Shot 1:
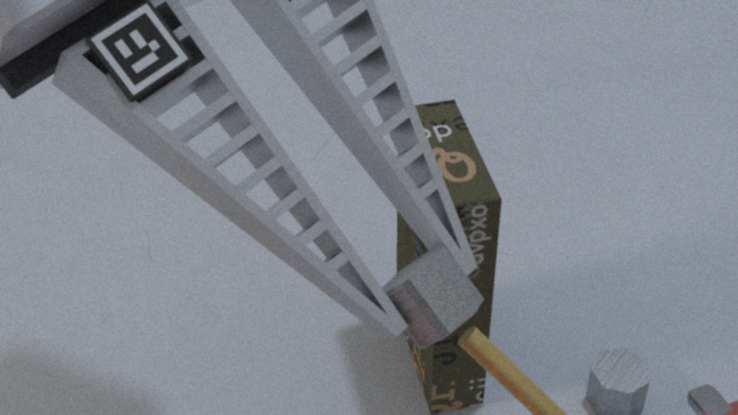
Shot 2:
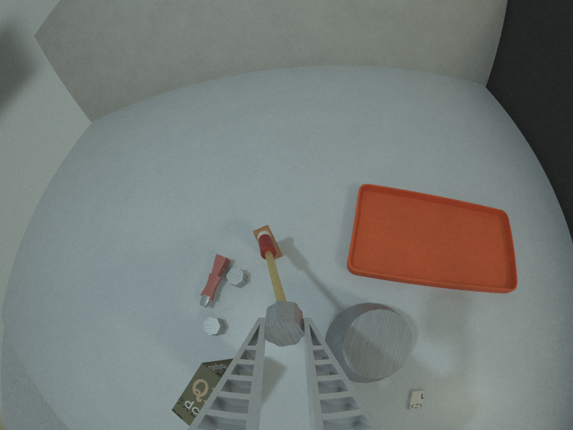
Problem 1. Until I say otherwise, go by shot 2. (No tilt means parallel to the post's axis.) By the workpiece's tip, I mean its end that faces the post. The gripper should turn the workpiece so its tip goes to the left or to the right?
So the tip goes to the left.
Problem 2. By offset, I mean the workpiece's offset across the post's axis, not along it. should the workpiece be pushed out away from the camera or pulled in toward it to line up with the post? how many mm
pulled in toward the camera, 1.9 mm
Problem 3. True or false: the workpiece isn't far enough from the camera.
False
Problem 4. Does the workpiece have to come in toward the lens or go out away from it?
in
